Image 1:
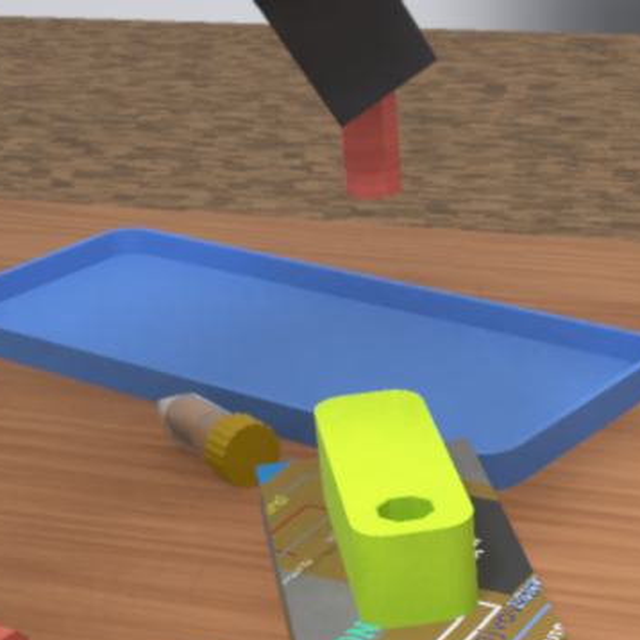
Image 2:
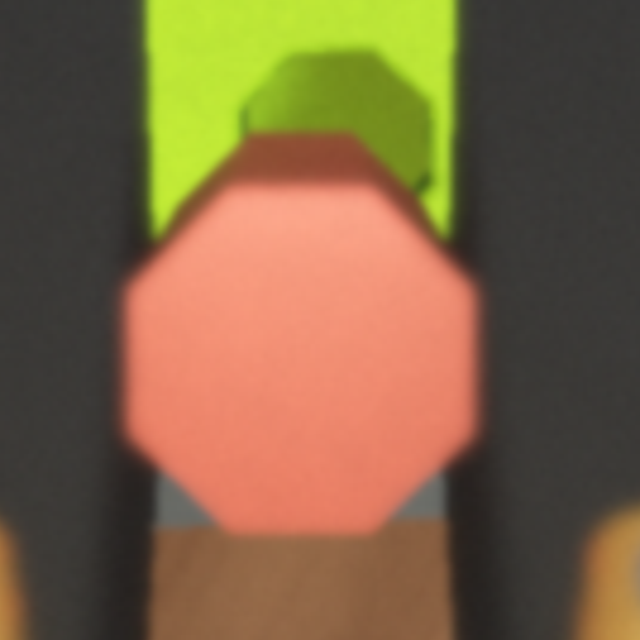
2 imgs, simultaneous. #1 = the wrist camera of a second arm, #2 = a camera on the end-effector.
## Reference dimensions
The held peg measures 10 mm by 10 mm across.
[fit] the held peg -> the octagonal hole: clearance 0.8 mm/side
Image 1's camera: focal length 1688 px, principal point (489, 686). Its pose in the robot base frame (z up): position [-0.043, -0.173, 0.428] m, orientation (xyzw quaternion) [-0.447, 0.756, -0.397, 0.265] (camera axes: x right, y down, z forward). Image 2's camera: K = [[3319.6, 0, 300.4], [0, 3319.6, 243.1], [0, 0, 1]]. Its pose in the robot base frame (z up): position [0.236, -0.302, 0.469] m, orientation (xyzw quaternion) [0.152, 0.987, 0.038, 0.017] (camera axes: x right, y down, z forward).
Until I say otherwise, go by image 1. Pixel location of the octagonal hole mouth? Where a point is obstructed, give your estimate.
(405, 507)
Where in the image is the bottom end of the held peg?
(373, 189)
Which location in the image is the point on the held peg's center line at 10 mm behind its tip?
(369, 134)
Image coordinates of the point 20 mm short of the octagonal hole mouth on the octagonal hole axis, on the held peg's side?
(397, 416)
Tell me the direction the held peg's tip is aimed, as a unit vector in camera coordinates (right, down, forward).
[0.04, 0.83, 0.56]
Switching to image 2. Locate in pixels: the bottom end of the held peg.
(300, 255)
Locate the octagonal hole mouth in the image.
(335, 147)
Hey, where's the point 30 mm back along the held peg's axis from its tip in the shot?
(300, 334)
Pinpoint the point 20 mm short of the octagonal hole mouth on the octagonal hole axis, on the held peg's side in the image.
(330, 166)
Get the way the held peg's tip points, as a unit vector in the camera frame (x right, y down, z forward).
[0.00, -0.08, 1.00]
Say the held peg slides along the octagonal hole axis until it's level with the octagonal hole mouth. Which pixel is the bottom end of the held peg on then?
(325, 164)
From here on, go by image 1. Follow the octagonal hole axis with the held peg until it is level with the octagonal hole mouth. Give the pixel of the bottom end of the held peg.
(399, 506)
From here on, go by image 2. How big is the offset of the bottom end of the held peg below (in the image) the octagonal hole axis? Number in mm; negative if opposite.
1.0
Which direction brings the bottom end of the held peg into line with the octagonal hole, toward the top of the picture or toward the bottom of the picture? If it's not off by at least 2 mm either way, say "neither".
neither
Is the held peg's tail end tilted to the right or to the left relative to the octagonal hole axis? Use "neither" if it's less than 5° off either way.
neither
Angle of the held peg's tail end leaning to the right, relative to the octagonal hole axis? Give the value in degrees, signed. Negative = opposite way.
1
